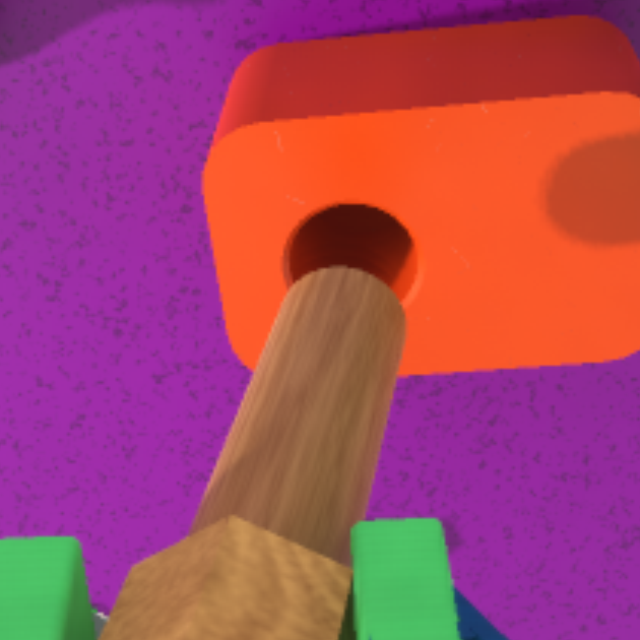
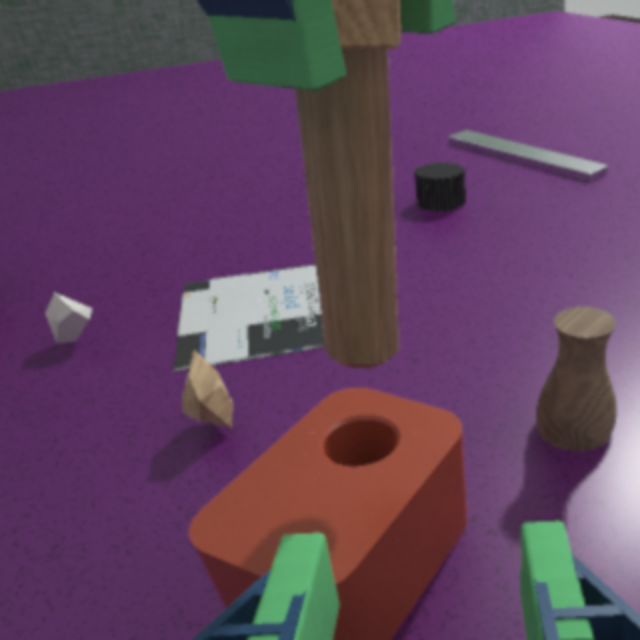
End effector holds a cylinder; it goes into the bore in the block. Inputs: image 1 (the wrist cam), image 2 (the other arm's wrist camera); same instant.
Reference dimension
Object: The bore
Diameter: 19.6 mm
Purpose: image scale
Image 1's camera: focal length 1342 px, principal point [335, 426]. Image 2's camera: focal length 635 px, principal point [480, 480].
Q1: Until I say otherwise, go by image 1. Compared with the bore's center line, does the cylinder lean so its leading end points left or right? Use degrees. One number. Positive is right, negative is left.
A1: +7
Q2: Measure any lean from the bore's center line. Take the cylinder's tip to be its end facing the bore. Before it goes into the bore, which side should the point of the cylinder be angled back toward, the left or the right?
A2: It should be angled back toward the left.
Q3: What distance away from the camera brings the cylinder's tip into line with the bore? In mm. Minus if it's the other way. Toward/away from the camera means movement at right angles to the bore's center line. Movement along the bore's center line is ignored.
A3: +6
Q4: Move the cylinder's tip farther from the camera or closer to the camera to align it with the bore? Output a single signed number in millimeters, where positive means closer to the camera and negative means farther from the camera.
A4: -6
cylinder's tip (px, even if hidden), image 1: [345, 318]
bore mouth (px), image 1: [353, 266]
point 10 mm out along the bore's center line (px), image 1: [351, 297]
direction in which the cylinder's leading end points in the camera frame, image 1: [0.15, -0.54, 0.83]
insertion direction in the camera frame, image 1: [0.04, -0.55, 0.83]
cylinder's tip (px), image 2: [363, 355]
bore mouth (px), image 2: [360, 439]
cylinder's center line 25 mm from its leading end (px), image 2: [354, 245]
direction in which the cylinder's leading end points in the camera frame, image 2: [-0.04, 0.79, 0.61]
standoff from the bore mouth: 28 mm
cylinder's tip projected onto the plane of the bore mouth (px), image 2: [379, 446]
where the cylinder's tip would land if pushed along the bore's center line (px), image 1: [351, 228]
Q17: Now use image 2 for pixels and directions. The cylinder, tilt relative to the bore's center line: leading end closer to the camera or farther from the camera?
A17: closer
